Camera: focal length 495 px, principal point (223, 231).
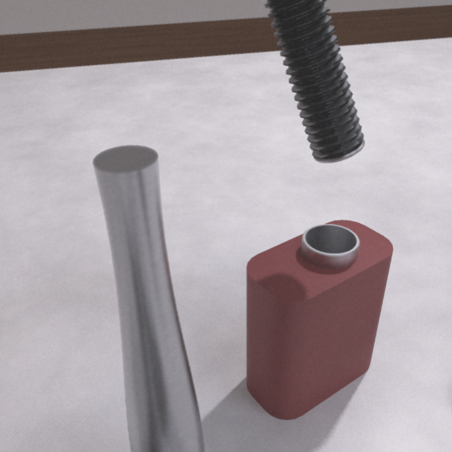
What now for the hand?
Swing the held fastener's upper end 21° to the right, pivoting on its tip. Move the held fastener 1 mm to the right and 2 mm nearer to the camera. Then slide it straight in.
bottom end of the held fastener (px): (339, 151)
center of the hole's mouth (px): (330, 238)
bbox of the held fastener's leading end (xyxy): [315, 139, 363, 163]
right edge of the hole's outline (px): (356, 241)
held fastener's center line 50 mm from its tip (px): (299, 14)
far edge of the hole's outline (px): (332, 225)

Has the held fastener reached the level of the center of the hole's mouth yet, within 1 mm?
no
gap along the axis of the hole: 38 mm
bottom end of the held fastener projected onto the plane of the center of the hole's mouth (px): (329, 236)
